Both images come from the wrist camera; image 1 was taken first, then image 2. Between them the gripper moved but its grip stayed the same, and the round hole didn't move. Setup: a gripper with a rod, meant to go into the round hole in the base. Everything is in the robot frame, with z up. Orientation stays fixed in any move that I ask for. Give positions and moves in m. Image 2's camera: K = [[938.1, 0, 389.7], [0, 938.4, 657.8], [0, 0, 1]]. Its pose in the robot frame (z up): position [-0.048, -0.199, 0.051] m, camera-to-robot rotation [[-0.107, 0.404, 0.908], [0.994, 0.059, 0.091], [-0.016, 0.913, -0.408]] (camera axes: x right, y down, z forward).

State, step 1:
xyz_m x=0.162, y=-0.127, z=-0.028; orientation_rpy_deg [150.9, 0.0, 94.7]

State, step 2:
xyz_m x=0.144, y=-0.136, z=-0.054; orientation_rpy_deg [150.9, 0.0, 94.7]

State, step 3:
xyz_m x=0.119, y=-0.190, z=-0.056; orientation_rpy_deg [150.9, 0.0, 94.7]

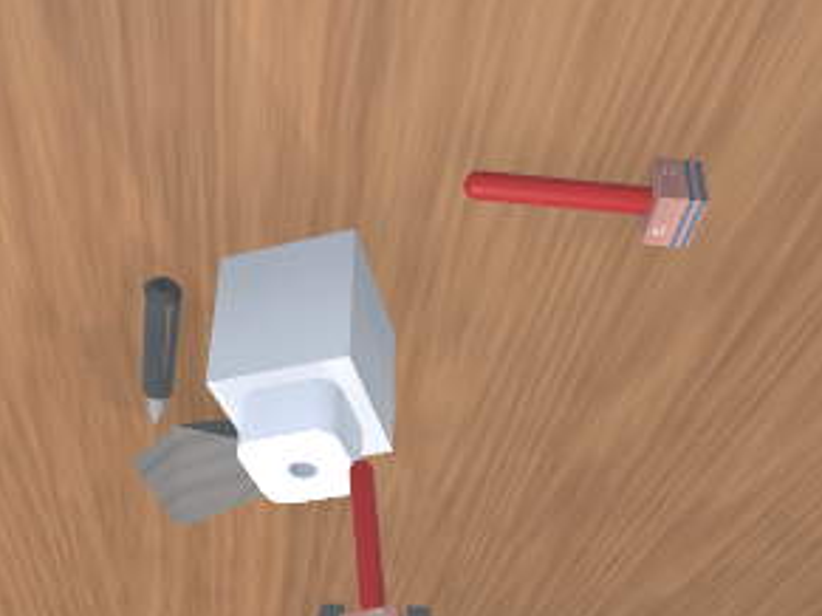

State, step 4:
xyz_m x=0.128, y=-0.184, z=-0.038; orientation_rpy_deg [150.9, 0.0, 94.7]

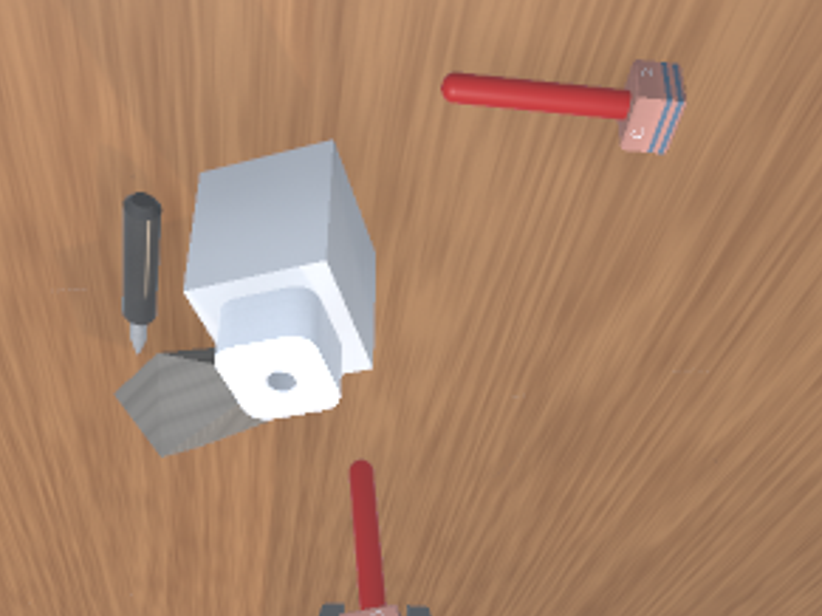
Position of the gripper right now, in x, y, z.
x=0.128, y=-0.184, z=-0.038
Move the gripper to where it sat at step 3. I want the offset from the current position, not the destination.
x=-0.009, y=-0.006, z=-0.018
